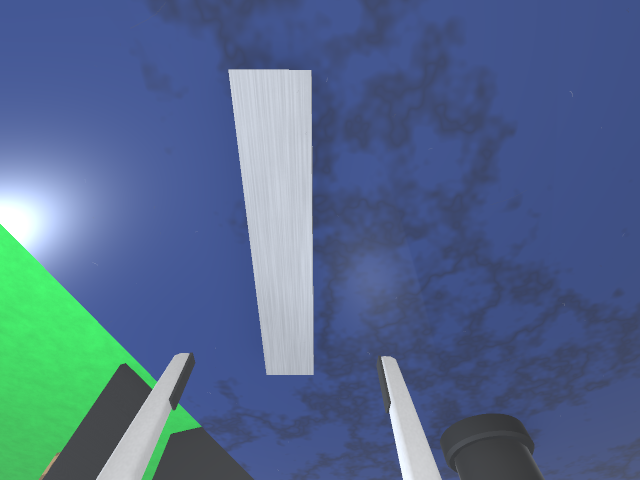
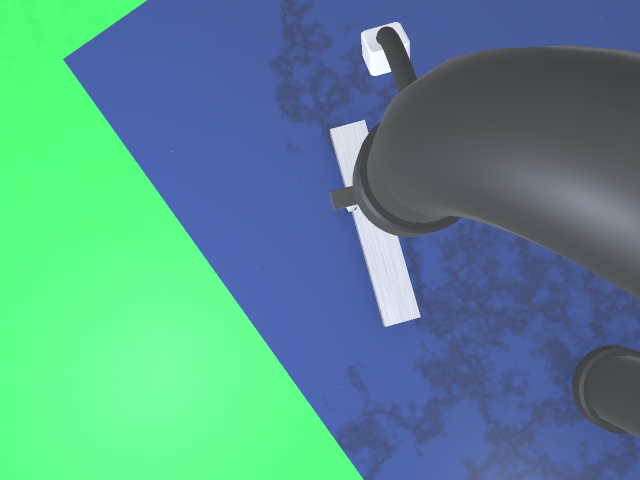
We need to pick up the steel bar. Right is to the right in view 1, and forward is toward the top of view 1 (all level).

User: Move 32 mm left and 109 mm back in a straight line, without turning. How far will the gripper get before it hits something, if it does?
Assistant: All the way
